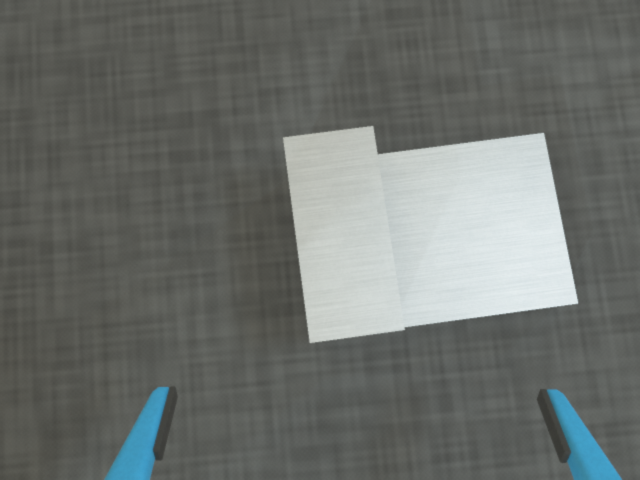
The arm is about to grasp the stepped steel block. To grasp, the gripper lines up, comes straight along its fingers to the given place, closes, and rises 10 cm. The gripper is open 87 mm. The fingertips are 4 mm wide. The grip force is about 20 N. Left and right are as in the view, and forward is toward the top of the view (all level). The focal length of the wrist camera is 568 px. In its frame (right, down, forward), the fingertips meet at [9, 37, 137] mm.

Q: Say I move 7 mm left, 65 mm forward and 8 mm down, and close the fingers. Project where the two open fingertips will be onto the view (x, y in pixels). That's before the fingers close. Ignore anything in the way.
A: [167, 142] and [486, 144]

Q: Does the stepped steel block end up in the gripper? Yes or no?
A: No
